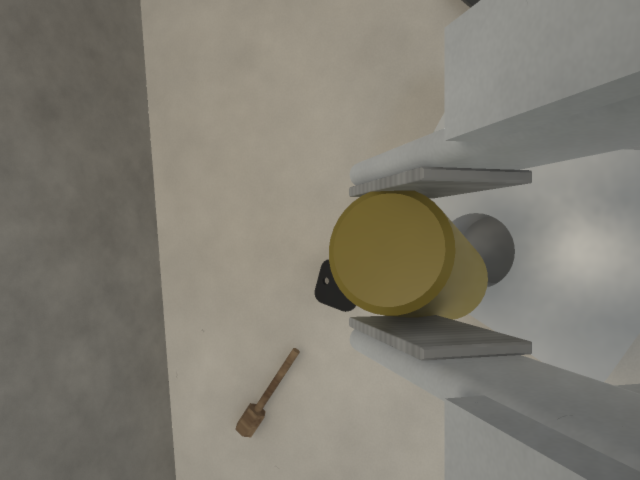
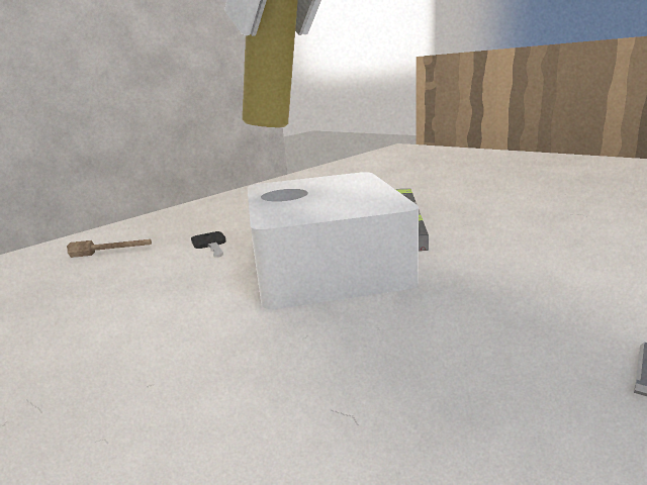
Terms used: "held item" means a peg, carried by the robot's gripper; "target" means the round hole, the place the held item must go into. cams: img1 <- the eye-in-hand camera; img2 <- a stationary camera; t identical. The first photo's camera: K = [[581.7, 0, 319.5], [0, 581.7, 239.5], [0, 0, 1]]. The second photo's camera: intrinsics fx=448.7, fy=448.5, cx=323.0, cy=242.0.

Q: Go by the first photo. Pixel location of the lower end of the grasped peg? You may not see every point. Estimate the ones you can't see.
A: (445, 278)

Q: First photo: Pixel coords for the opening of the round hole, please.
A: (475, 251)

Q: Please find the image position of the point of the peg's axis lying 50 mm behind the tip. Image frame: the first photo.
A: (415, 263)

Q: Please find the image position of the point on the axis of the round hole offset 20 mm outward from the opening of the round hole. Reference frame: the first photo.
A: (463, 251)

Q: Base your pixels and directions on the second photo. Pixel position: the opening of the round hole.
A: (284, 194)

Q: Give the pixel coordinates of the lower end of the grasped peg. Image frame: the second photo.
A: (265, 124)

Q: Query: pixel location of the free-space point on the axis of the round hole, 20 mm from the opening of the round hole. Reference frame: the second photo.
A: (281, 164)

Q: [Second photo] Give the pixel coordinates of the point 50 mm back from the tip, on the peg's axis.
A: (270, 34)

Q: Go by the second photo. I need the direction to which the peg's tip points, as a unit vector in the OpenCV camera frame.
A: [-0.10, 0.93, 0.35]

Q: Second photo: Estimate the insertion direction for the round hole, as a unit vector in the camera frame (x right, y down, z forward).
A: [0.07, 0.93, 0.36]

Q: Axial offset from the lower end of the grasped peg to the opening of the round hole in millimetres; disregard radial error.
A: 46 mm

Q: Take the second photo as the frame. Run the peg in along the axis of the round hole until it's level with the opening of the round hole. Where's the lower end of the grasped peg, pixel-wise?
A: (273, 197)

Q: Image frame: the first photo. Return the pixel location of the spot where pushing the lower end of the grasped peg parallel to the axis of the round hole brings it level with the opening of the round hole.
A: (475, 272)

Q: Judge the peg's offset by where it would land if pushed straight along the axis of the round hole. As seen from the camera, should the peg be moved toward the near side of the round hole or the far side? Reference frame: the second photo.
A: far

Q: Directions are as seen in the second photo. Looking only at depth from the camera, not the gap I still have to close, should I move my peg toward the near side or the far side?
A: Toward the far side.

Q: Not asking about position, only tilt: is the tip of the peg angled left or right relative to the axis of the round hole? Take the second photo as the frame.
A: Left

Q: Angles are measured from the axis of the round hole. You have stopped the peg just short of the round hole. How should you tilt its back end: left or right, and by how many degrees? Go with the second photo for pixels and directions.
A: Left, 10°

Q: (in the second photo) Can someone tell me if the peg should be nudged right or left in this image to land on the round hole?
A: It should be nudged right.

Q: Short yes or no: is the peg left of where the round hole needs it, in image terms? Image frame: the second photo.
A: Yes

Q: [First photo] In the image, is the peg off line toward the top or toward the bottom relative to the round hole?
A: Toward the bottom

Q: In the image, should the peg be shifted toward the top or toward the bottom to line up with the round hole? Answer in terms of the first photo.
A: Toward the top
